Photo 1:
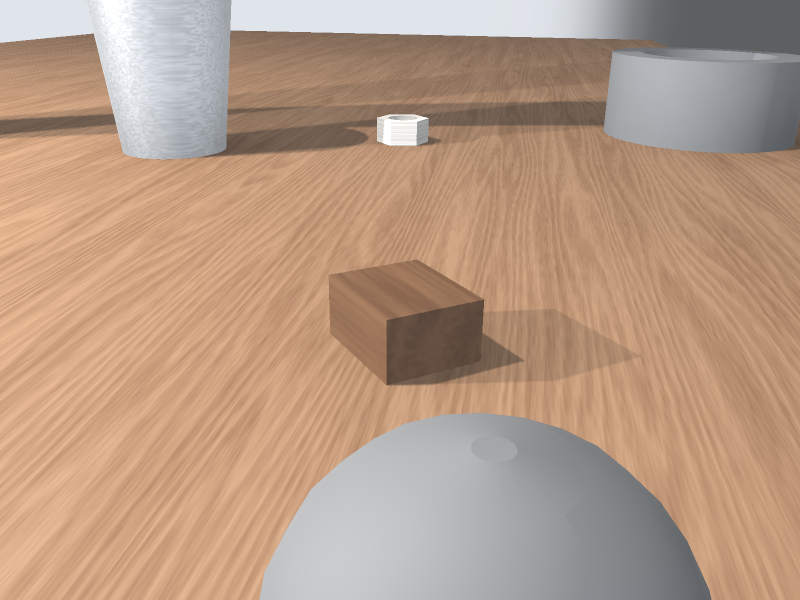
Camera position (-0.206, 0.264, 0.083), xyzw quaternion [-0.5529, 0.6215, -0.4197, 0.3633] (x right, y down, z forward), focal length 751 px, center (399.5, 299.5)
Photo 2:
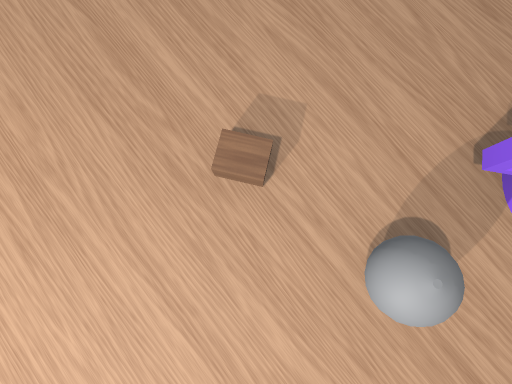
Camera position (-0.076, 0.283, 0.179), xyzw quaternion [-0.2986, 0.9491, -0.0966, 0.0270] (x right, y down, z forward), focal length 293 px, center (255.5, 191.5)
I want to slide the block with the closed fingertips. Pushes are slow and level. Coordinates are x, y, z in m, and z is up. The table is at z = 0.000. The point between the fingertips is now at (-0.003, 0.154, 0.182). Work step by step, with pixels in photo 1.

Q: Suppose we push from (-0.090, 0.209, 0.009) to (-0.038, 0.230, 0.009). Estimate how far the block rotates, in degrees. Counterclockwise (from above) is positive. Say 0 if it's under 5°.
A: Center of mass: (403, 317)
Path: (606, 415) to (448, 310)
Looking along the push, its line passes 0.011 m right of the center of mass.
Pushing on the right turns it counterclockwise.
Answer: 37
